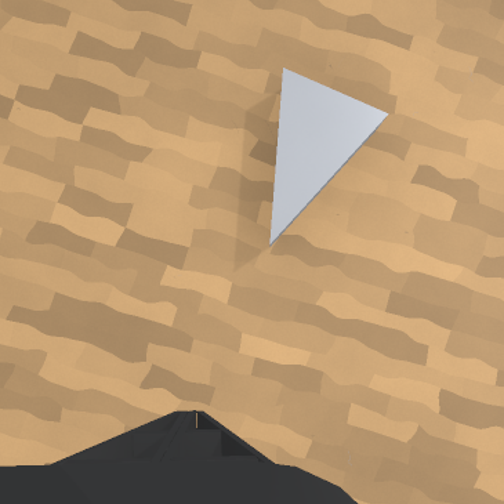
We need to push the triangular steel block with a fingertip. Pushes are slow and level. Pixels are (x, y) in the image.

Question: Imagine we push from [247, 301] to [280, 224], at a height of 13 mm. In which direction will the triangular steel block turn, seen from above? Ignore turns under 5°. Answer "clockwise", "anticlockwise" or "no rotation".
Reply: no rotation
